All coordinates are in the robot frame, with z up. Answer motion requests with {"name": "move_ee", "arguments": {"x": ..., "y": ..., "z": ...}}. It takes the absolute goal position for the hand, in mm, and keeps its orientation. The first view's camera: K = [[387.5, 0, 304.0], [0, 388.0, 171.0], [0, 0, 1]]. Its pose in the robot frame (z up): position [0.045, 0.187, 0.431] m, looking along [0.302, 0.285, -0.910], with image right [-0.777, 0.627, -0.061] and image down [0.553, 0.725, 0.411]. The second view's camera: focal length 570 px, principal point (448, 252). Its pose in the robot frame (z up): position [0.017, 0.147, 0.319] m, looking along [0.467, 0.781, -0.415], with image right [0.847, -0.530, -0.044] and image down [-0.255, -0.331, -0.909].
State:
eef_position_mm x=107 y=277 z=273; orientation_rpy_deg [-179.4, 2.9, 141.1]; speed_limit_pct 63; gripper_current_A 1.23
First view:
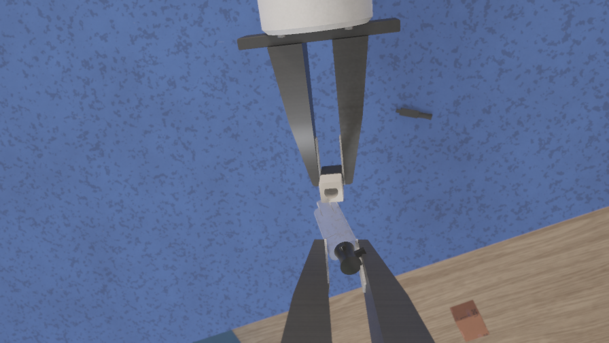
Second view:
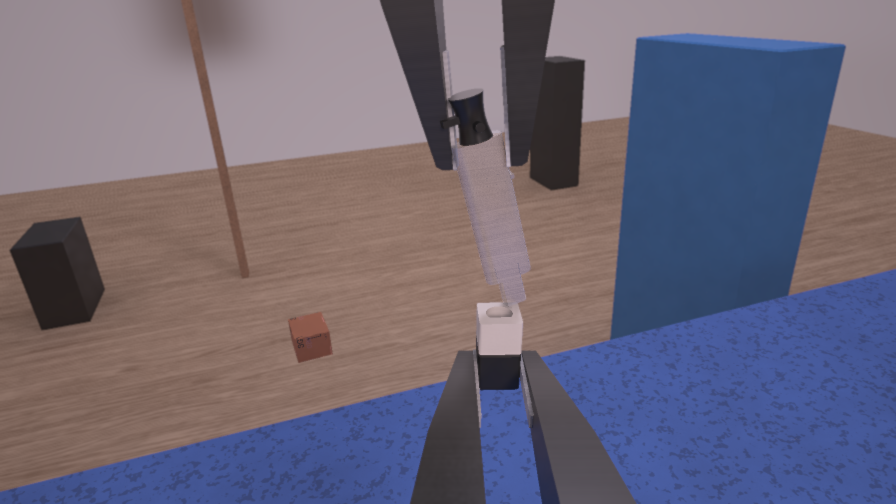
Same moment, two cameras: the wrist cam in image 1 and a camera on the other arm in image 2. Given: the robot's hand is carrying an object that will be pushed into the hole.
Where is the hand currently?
x=107 y=277 z=273

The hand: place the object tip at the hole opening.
{"name": "move_ee", "arguments": {"x": 99, "y": 275, "z": 272}}
